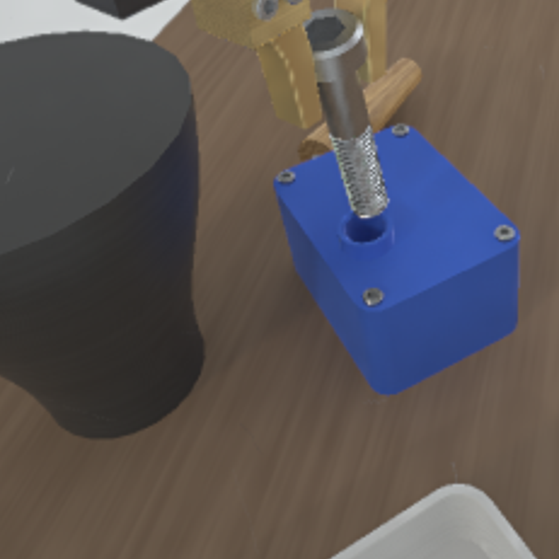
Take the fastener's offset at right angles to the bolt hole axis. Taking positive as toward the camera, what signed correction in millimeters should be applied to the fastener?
-2 mm
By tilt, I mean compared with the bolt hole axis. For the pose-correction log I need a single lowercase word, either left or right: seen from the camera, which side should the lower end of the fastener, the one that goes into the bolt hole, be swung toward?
left
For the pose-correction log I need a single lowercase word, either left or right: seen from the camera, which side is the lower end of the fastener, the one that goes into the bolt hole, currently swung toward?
right
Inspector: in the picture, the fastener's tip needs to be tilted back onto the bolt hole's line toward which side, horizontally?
Left
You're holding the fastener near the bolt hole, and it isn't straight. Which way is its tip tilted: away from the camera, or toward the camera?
away
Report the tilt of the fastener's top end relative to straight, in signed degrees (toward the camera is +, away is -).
+8.6°
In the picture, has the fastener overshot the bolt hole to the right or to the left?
It has overshot to the right.
